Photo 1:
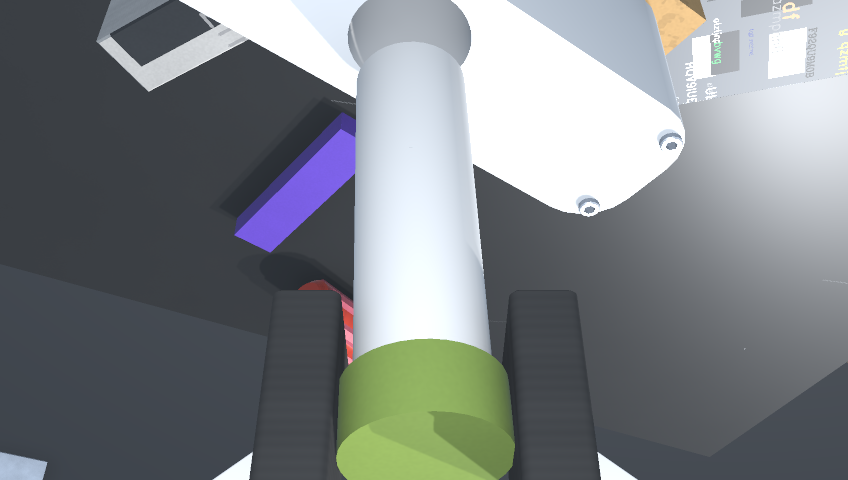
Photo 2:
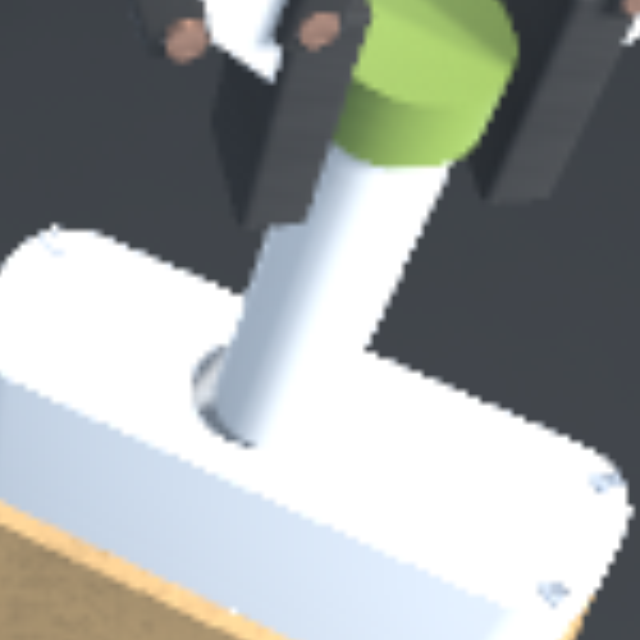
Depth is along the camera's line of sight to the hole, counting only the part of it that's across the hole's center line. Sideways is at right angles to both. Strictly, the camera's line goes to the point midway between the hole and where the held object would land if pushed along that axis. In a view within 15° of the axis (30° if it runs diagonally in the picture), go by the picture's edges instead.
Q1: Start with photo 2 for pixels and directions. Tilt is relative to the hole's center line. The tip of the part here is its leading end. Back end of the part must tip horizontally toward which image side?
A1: Left
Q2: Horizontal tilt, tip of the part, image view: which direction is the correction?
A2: Right
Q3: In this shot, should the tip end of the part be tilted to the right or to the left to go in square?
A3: It should be tilted to the right.
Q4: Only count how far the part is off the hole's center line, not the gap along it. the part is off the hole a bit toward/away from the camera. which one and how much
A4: toward, 5.0 mm
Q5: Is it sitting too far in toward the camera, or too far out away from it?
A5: Too far in toward the camera
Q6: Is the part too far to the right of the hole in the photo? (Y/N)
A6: Y
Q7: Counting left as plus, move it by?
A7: 2.7 mm
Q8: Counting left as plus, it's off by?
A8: -2.7 mm
